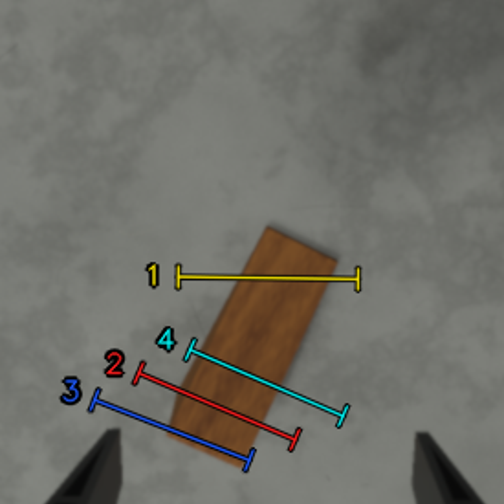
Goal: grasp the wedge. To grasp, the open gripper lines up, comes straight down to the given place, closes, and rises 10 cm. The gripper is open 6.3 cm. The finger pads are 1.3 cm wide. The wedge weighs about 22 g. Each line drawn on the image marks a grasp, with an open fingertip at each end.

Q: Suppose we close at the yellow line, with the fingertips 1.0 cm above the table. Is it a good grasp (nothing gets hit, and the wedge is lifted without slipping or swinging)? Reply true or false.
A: false
